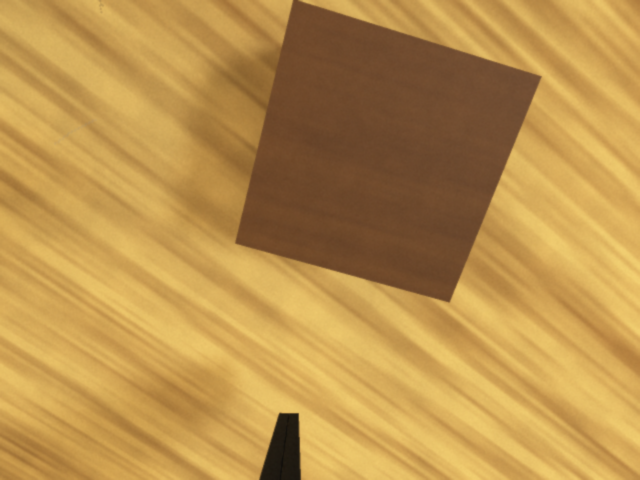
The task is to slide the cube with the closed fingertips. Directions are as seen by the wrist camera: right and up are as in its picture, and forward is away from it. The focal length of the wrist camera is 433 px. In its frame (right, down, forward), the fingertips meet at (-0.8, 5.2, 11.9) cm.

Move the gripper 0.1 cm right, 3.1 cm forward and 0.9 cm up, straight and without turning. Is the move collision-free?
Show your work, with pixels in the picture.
Path of the gripper's tip: (290, 429) to (298, 362)
Height above the table: 3.9 cm to 0.7 cm
Nothing is in the way.
Answer: Yes.

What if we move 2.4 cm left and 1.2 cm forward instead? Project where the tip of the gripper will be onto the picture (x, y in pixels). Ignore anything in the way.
(213, 412)

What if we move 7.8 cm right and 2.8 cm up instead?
(574, 326)
